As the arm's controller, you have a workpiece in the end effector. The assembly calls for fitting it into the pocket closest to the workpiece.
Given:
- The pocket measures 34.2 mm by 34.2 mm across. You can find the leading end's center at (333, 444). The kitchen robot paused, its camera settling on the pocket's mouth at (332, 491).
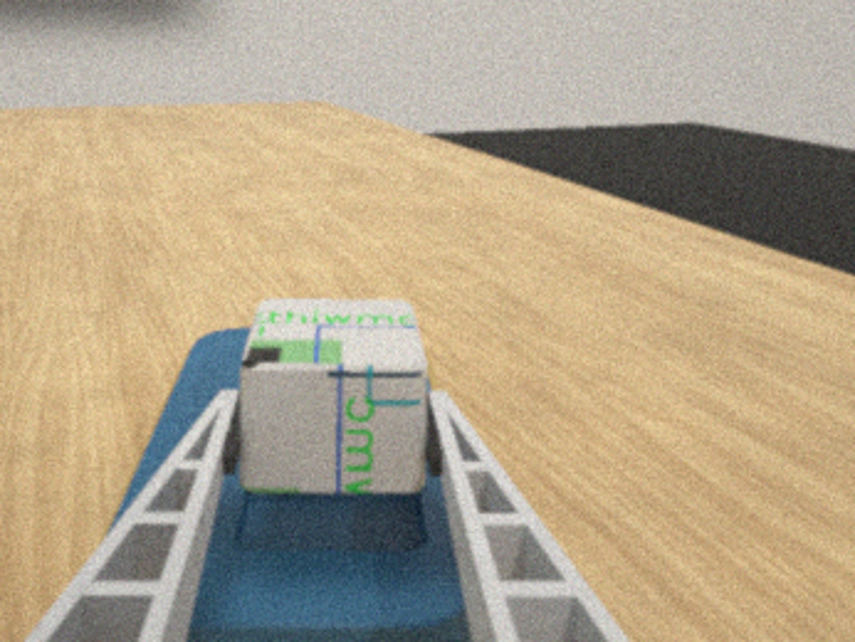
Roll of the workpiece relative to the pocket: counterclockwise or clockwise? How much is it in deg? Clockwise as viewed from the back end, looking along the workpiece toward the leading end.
0°
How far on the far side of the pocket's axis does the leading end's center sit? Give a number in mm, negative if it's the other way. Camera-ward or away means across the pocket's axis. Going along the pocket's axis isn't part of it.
-0.2
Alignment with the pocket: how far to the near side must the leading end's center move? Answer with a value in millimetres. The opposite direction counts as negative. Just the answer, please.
-0.2
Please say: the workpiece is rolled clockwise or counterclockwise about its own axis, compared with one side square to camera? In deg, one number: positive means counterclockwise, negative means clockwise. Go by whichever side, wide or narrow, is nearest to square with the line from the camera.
0
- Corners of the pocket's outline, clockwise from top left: (254, 443), (411, 443), (429, 551), (231, 550)
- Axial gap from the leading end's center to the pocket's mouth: 9.1 mm
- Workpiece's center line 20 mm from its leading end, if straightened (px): (335, 340)
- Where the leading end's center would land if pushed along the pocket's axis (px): (332, 491)
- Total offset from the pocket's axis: 0.2 mm
